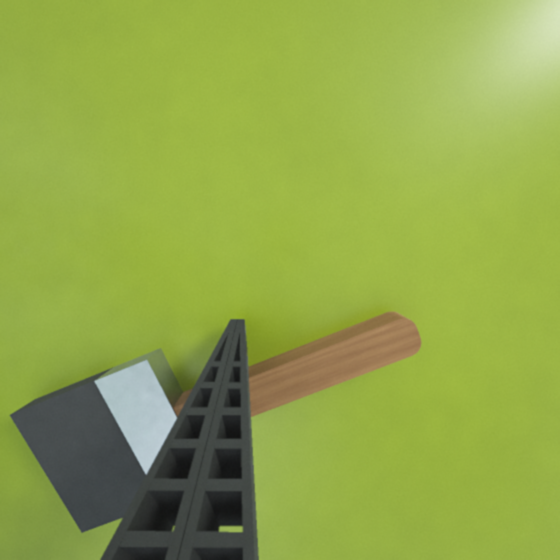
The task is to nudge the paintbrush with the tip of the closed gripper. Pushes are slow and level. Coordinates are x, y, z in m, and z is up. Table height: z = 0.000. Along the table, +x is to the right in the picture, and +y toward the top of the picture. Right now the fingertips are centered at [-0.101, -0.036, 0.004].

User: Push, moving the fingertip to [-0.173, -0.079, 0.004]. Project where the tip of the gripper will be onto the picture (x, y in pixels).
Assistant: [95, 415]

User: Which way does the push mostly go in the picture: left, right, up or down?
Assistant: left

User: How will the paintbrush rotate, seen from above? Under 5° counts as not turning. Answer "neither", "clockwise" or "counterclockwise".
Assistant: counterclockwise

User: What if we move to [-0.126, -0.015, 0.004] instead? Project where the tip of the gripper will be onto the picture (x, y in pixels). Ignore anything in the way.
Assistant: [182, 287]

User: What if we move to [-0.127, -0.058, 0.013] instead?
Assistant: [179, 386]
